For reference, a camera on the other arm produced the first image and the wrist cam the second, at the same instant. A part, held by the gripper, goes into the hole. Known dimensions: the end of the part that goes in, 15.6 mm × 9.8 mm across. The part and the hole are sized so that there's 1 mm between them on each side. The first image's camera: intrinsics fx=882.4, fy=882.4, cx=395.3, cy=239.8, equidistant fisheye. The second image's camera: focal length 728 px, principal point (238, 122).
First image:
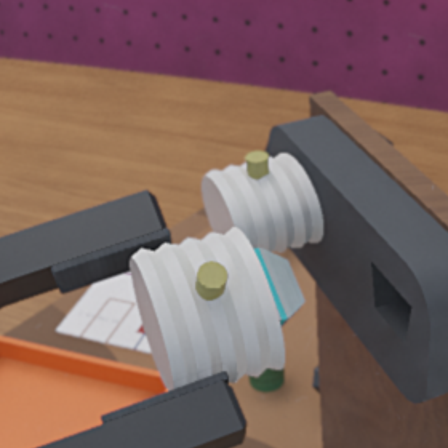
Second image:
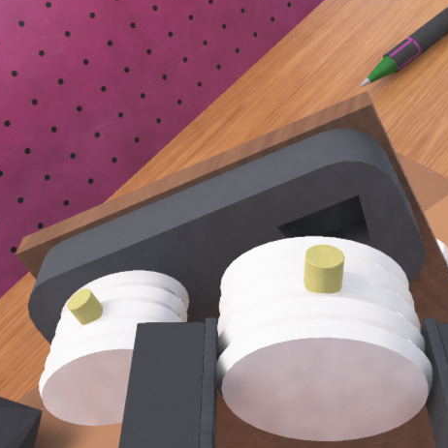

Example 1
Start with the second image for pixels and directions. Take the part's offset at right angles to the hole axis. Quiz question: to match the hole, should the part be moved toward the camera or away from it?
Away from it
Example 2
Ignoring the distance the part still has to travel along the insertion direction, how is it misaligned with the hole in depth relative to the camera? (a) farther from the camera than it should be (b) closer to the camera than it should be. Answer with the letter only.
b
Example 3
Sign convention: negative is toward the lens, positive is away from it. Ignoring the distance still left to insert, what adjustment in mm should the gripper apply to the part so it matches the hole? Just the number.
11.4
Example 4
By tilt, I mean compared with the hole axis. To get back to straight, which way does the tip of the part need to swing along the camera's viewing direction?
Toward the camera
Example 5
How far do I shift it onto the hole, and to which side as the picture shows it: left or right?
3.9 mm to the right
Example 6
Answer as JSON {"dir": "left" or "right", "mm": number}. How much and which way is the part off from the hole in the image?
{"dir": "left", "mm": 3.9}
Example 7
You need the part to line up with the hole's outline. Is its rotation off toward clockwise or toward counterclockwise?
It's off toward clockwise.
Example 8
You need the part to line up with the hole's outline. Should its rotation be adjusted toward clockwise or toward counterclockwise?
It should be adjusted toward counterclockwise.
